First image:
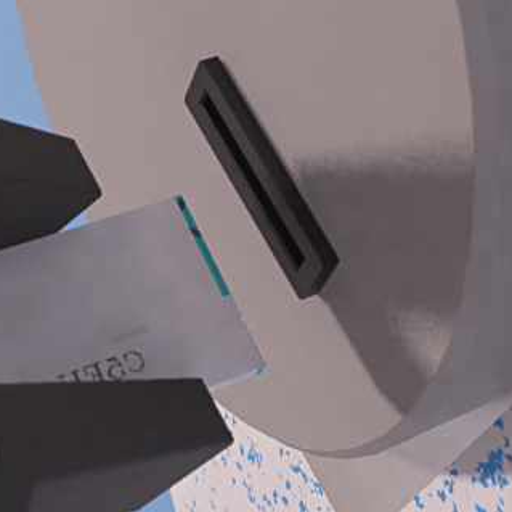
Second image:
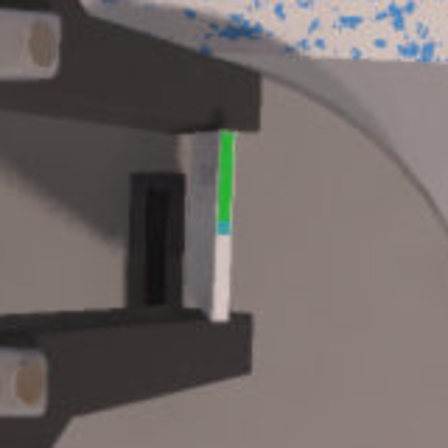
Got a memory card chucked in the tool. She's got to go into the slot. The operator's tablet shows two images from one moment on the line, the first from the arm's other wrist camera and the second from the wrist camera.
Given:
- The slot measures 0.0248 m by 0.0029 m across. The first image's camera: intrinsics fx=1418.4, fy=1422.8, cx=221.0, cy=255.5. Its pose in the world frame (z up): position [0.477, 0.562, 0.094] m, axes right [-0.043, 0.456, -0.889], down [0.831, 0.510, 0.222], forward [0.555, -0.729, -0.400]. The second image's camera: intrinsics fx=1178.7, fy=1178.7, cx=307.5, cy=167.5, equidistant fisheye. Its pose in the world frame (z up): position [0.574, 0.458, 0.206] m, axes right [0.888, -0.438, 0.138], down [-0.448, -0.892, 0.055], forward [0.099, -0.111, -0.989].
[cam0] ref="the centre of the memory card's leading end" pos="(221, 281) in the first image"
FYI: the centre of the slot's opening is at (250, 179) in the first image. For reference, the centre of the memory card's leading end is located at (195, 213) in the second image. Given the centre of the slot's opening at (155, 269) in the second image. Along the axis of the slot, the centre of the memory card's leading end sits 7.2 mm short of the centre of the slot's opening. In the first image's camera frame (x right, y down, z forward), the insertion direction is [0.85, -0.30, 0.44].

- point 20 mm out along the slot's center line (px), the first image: (103, 228)
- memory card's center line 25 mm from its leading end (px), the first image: (25, 348)
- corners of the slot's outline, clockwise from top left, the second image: (148, 190), (166, 191), (163, 347), (145, 346)
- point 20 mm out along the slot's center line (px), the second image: (157, 275)
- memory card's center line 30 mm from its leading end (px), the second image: (221, 225)
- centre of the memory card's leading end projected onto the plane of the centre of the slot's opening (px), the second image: (193, 214)
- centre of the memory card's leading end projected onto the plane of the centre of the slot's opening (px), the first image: (271, 263)
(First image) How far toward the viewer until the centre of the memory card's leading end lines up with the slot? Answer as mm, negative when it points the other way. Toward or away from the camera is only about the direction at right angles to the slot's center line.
1.8
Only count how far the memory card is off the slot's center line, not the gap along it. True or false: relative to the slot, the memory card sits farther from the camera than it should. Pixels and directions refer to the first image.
True
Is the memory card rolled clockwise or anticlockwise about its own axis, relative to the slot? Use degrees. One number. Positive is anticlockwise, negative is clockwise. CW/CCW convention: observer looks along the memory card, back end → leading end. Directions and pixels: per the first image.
-1
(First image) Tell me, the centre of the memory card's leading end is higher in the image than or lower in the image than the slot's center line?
lower
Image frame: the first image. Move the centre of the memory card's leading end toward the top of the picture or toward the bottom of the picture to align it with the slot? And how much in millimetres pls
up, 10.5 mm
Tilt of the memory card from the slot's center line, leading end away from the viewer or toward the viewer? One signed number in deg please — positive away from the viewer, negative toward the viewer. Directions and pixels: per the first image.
-5
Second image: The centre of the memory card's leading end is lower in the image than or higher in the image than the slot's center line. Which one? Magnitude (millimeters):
higher, 8.8 mm
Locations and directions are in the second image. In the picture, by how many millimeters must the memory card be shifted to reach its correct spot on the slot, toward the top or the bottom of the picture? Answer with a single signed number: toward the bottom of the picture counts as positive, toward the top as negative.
+8.8 mm
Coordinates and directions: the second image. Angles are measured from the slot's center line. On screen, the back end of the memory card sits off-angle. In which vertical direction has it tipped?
Down
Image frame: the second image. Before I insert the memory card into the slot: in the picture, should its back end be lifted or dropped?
Lifted
